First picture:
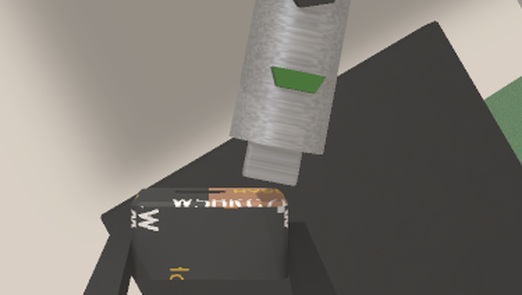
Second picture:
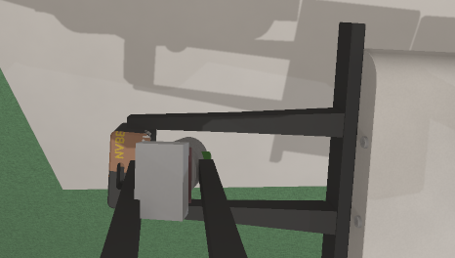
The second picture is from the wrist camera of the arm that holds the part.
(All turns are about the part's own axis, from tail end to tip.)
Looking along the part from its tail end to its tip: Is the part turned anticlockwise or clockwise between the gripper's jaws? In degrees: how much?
clockwise, 1.9°

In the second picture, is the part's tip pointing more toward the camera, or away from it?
away
